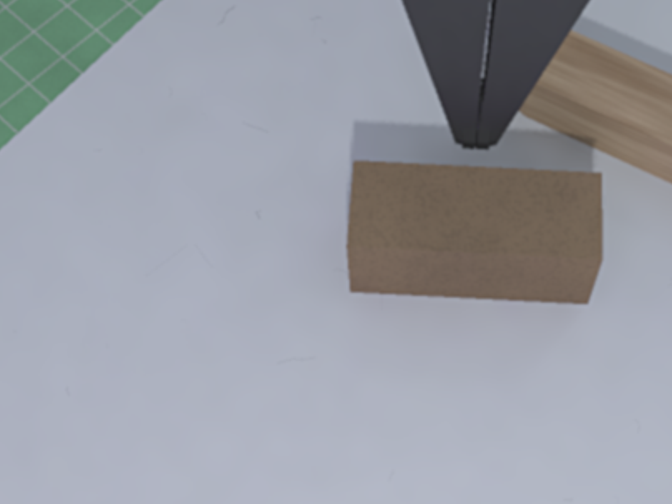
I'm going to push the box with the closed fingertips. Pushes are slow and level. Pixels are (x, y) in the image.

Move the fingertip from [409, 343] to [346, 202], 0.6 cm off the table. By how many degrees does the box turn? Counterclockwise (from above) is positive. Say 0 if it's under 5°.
-38
